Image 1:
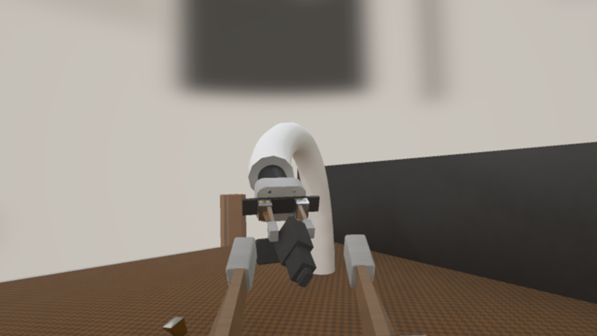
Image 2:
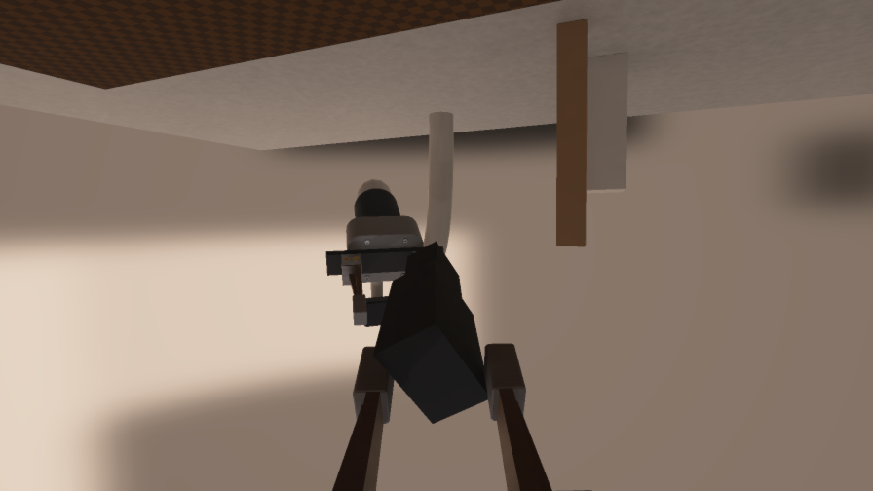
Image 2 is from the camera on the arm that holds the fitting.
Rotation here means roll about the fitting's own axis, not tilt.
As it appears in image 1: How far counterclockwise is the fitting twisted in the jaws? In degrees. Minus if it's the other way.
-29.9
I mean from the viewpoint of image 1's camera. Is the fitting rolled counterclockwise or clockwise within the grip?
clockwise
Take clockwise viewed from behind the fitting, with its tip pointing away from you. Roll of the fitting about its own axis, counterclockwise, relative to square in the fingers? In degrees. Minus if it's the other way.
29.9
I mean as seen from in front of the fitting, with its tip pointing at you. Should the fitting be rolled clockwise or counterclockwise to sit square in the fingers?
counterclockwise
